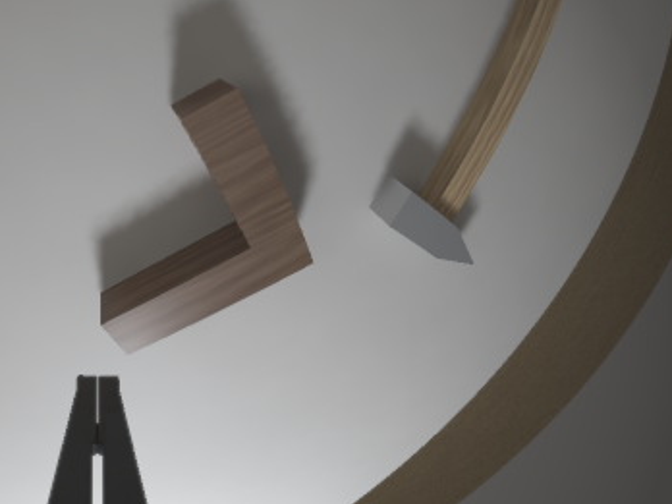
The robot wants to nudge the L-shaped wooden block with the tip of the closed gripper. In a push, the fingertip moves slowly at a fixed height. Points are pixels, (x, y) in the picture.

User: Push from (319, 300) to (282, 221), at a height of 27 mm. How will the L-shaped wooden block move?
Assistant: It slides, and turns counterclockwise by about 25° (seen from above).
